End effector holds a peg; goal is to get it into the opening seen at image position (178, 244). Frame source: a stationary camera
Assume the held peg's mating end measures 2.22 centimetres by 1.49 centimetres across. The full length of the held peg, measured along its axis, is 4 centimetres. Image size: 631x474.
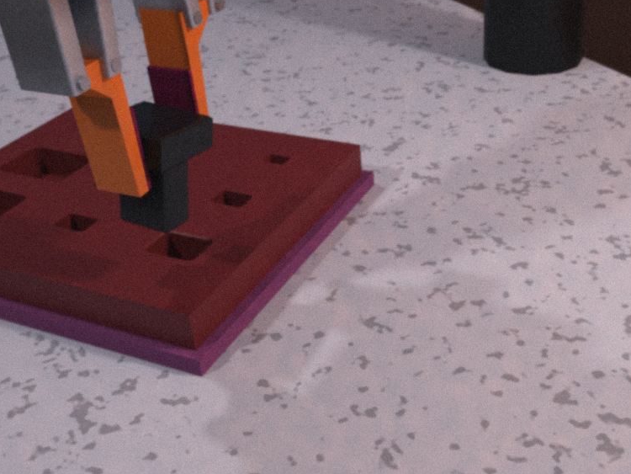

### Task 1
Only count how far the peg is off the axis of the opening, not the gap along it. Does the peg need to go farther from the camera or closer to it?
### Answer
Farther from the camera, by 19 mm.
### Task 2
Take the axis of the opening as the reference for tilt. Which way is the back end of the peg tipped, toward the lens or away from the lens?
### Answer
Away from the lens
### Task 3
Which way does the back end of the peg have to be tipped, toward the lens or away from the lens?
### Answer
Toward the lens
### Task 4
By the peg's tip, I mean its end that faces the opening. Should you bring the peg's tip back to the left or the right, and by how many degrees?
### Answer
The right, 8°
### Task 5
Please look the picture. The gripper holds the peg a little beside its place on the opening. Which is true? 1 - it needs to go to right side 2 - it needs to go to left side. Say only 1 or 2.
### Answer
1
